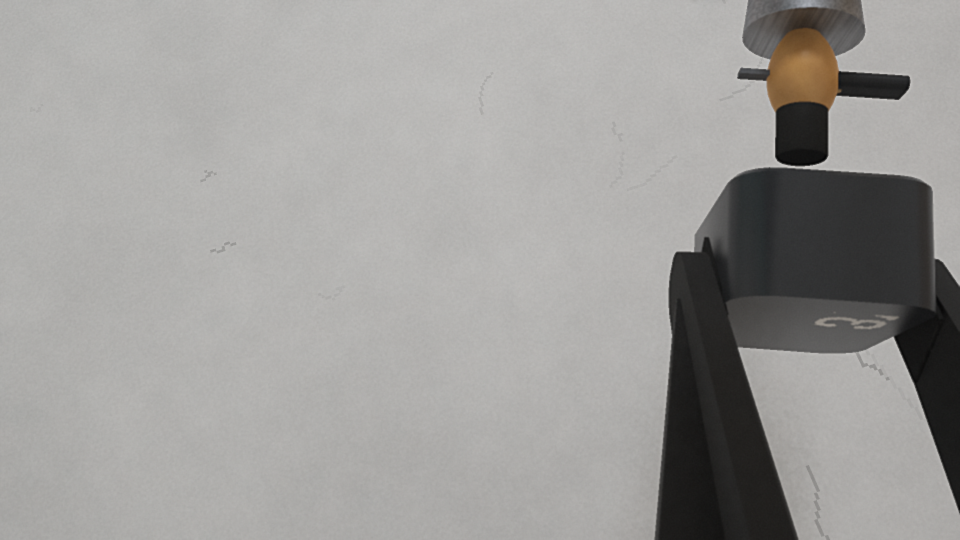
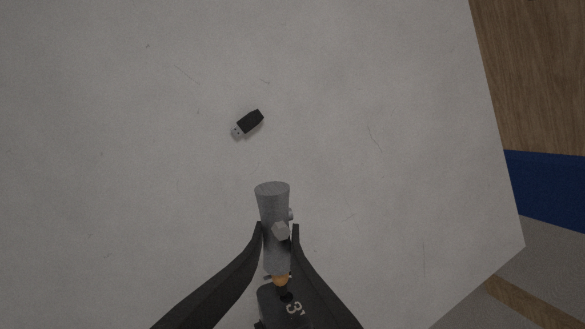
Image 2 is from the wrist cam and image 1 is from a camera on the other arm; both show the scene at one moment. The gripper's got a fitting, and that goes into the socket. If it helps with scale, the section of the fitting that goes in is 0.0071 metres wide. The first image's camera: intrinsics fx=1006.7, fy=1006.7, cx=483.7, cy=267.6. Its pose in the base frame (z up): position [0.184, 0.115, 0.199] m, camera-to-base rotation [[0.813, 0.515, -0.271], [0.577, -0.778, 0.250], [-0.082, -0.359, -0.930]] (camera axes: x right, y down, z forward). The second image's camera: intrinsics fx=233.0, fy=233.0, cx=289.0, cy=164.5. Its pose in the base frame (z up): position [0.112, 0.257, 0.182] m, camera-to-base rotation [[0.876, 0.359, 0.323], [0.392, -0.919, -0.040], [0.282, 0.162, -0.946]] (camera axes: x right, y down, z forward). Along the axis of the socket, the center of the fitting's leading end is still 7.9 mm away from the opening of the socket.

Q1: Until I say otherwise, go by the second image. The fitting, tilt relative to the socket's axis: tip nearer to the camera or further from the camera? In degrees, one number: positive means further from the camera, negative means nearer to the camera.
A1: 0
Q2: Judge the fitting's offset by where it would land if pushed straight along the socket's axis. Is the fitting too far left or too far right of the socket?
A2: left
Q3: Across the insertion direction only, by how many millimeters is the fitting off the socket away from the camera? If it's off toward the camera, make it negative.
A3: -3 mm
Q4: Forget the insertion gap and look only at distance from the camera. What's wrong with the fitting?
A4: Too close to the camera.
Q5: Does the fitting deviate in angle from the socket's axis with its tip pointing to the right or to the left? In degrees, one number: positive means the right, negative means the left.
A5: 0
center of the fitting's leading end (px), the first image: (801, 158)
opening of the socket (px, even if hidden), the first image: (819, 219)
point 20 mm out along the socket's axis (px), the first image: (819, 84)
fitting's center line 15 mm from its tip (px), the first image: (802, 57)
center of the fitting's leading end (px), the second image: (281, 291)
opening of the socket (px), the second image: (286, 297)
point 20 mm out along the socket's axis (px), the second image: (283, 268)
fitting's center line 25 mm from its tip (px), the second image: (278, 253)
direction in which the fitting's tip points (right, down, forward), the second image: [0.06, 0.95, 0.31]
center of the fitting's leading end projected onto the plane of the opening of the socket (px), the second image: (282, 302)
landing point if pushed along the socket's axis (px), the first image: (801, 212)
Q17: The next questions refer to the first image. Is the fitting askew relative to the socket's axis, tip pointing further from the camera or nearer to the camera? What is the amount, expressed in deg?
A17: 0°
